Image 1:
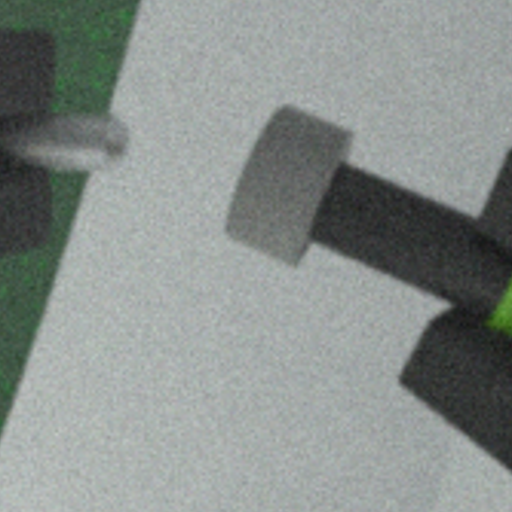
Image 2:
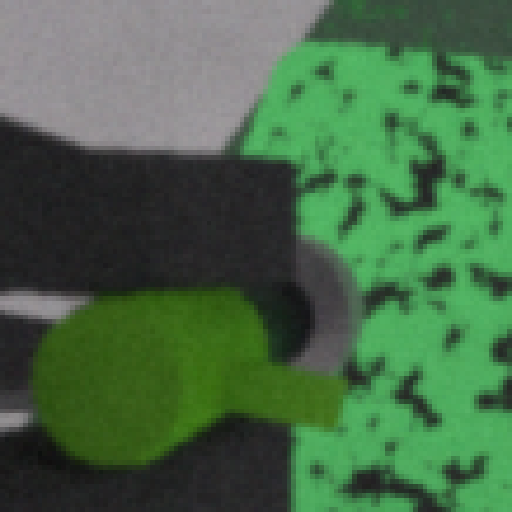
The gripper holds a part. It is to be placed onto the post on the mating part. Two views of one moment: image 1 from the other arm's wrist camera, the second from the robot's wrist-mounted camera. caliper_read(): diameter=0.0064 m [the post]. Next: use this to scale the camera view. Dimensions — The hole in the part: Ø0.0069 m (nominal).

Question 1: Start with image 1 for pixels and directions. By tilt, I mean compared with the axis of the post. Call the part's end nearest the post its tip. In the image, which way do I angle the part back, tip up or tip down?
Tip down
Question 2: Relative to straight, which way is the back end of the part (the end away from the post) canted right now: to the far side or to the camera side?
Camera side
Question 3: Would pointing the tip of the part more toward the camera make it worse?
No
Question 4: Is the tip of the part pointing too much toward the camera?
No
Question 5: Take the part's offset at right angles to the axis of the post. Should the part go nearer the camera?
Yes
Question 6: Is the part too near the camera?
No
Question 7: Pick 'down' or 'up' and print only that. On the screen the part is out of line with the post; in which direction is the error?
down
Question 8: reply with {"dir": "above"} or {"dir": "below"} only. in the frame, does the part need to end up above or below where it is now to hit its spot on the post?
{"dir": "above"}
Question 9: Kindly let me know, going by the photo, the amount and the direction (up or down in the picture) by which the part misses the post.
Down, 2.1 mm
